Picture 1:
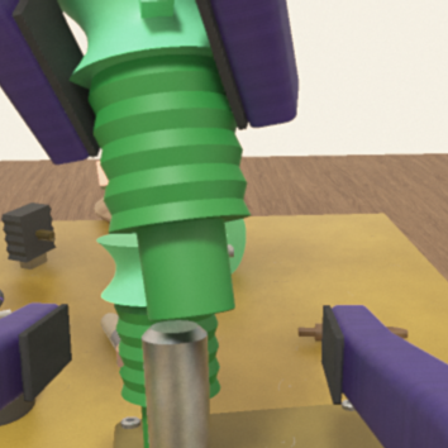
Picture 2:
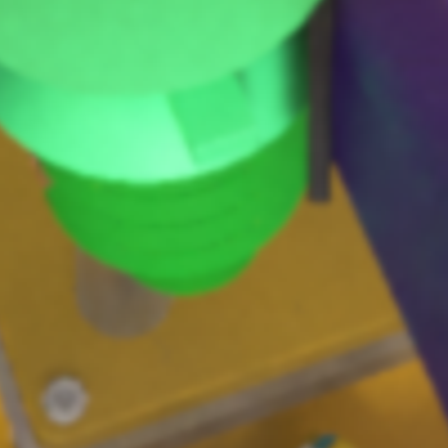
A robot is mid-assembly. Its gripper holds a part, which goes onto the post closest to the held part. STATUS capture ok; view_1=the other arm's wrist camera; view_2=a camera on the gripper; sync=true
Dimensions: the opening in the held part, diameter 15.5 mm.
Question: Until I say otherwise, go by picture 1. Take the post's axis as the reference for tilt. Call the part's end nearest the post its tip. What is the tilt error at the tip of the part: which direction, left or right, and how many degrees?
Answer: Right, 5°
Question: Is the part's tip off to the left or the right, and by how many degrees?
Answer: The right, 5°
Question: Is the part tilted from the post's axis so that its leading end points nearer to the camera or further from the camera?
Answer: Nearer
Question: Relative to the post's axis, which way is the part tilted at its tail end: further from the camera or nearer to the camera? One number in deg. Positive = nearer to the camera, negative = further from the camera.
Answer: -10
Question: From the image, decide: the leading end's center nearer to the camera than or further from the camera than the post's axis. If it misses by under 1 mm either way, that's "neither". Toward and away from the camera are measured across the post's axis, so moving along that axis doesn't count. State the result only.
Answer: Nearer
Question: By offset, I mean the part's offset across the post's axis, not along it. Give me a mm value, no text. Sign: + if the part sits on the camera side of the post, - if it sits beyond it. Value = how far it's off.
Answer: 6.7
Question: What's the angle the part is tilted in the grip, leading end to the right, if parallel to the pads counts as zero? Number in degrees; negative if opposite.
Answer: 0
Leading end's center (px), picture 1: (192, 314)
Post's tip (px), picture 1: (174, 326)
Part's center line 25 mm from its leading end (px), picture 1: (176, 195)
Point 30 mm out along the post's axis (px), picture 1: (166, 189)
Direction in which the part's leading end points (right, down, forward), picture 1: [0.13, 0.99, 0.11]
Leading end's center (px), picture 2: (187, 223)
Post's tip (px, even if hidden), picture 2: (137, 191)
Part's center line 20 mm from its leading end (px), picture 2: (174, 147)
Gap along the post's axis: 4.3 mm
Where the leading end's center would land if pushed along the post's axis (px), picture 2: (184, 233)
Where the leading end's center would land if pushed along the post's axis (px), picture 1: (193, 333)
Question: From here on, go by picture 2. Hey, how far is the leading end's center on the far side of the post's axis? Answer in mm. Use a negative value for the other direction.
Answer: -4.2
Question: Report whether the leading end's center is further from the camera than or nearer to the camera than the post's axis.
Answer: Nearer
